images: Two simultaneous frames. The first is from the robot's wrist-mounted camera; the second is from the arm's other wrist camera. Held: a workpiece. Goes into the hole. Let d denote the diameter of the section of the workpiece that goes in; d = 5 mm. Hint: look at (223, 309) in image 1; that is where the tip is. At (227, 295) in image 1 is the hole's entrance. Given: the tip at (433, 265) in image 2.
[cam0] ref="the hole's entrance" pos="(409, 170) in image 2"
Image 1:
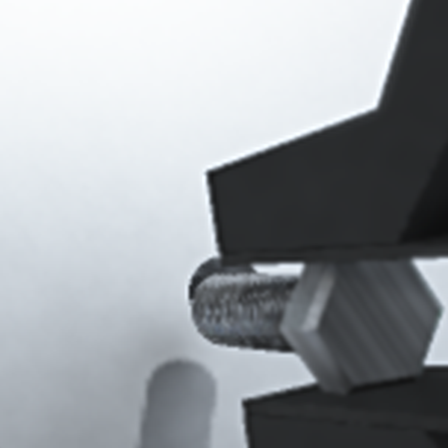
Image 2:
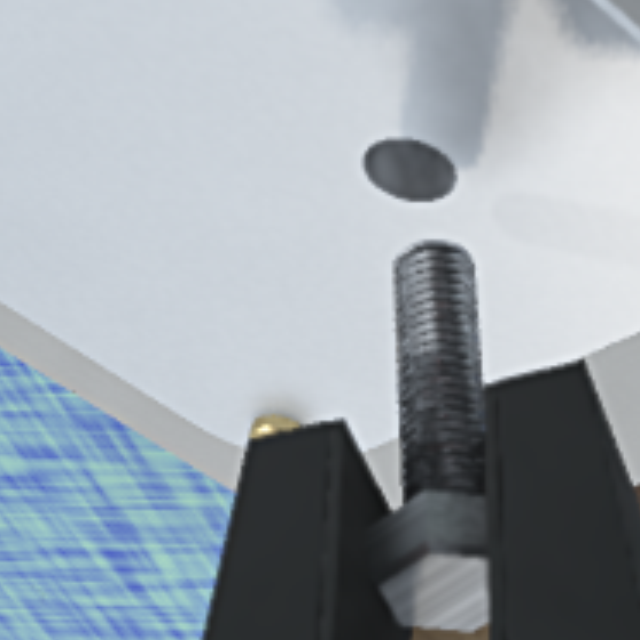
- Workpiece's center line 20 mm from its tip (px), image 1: (349, 317)
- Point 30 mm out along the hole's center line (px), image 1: (394, 175)
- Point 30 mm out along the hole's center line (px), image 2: (297, 596)
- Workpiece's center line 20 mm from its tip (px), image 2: (448, 536)
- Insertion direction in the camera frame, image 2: [0.15, -0.82, 0.55]
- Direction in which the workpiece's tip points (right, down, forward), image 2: [-0.09, -0.79, 0.61]
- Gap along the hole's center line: 5 mm
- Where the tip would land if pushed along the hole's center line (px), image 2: (450, 197)
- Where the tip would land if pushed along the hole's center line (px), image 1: (199, 325)
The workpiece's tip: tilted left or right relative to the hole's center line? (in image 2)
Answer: Left
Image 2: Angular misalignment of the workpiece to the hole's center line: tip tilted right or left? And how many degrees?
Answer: Left, 12°
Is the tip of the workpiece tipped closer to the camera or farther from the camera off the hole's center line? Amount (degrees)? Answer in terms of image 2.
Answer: Farther, 7°
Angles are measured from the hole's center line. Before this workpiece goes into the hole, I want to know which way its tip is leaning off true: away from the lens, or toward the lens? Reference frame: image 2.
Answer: Away from the lens
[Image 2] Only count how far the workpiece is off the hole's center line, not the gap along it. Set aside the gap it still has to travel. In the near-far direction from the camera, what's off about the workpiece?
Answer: It's too far from the camera.
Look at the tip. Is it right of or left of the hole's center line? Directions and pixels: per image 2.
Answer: Right
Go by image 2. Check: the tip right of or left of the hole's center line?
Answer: Right
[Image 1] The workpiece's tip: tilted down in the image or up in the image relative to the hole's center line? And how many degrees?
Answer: Up, 13°
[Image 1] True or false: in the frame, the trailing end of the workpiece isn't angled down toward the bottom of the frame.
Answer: False
